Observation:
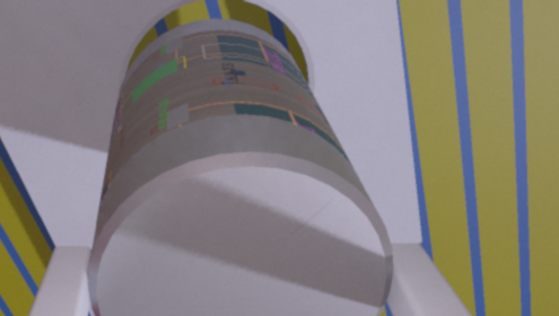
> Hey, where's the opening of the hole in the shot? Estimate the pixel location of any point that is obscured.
(215, 96)
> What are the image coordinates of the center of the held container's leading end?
(209, 115)
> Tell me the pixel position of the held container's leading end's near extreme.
(196, 25)
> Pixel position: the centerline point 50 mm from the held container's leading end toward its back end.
(220, 183)
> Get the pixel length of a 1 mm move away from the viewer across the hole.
2.6
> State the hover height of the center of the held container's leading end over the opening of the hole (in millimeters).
19.0 mm
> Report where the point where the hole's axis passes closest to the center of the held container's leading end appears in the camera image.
(218, 116)
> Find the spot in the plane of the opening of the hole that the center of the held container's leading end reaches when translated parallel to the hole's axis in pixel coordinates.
(207, 95)
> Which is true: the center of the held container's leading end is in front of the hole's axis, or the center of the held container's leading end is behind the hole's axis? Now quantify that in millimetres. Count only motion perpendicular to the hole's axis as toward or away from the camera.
In front, 0.9 mm
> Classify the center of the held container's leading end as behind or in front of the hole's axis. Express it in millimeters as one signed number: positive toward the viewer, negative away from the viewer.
+0.9
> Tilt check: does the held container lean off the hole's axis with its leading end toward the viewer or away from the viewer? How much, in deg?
0°
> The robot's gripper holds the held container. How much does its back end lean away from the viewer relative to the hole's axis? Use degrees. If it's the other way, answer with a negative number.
0
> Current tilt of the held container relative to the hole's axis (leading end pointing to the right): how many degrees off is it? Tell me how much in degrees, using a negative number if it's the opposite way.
-1
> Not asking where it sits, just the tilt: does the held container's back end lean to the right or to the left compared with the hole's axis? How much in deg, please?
Right, 1°
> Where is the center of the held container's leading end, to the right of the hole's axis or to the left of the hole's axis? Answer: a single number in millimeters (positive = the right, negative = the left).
-2.8
